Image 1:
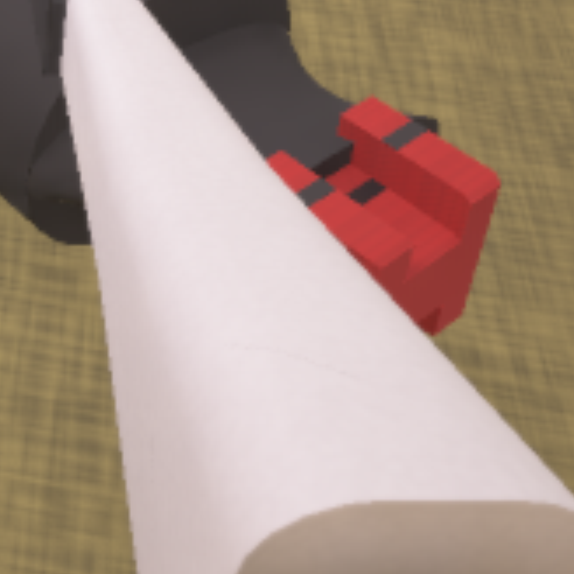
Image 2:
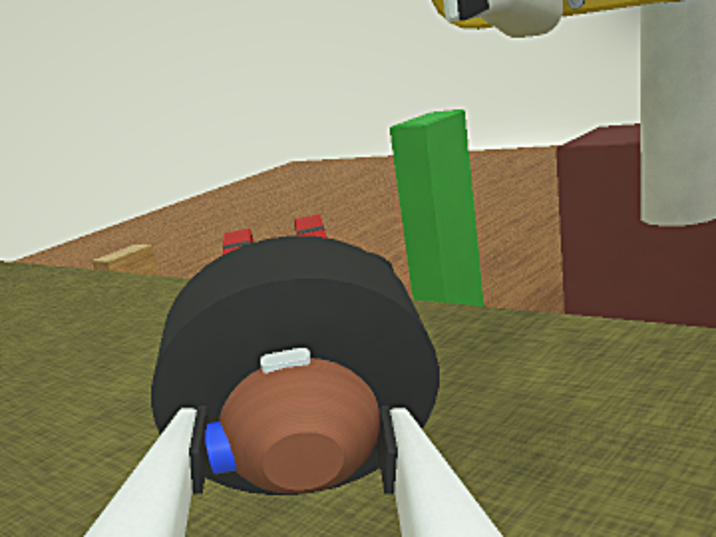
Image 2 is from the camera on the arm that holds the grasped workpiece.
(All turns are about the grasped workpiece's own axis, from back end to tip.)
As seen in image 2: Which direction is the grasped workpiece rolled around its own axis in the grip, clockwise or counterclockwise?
Counterclockwise

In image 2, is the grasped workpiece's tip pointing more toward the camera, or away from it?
Away

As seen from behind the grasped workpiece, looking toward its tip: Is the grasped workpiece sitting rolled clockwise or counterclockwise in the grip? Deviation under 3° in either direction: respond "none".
Counterclockwise
